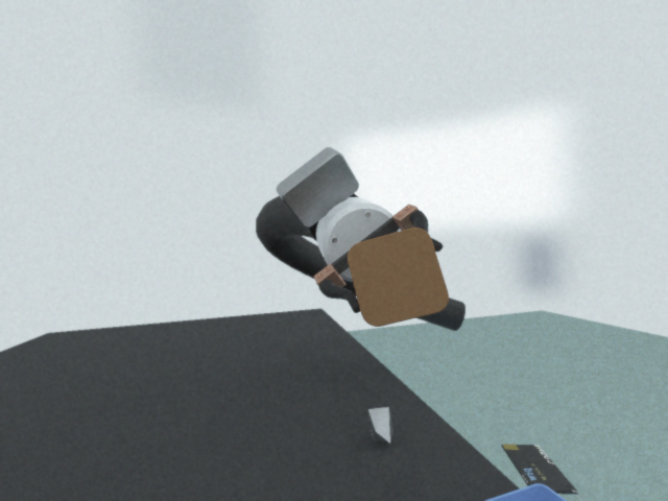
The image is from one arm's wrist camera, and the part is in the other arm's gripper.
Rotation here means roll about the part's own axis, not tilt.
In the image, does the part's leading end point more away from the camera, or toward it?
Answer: Toward
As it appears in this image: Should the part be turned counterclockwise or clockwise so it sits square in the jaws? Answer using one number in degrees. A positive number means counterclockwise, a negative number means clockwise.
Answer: 23
